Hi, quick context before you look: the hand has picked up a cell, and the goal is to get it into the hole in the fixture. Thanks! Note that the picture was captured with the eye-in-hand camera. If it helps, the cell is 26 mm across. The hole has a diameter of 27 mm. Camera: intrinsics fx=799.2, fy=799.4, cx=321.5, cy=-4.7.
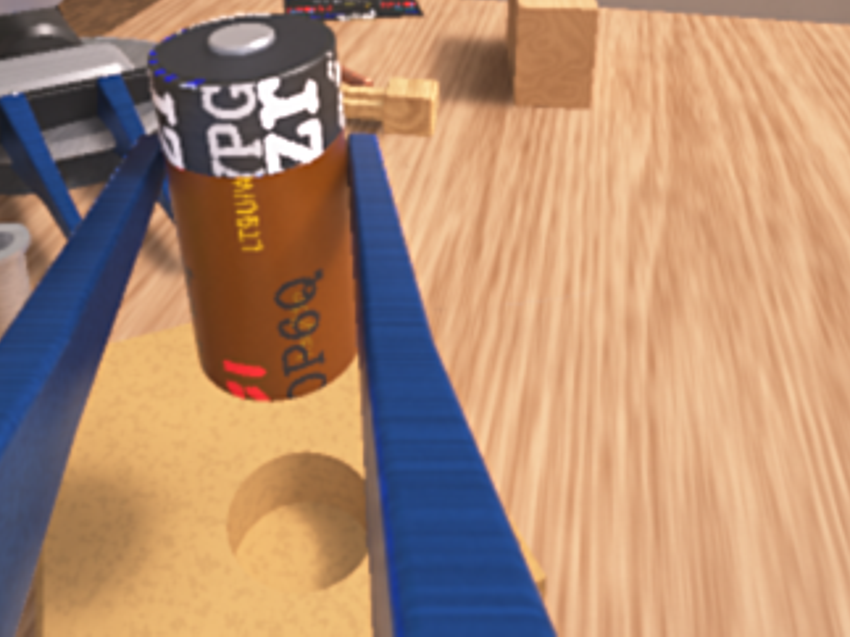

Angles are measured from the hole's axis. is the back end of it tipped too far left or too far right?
left

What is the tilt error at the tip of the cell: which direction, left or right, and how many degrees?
Right, 3°

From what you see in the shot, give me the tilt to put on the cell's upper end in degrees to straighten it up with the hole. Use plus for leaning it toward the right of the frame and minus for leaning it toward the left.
3°

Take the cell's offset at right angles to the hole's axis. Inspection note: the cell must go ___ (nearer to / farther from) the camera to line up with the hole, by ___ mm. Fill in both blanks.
Farther from, 4.1 mm

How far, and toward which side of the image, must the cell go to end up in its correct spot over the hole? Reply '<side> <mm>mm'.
right 1.8mm
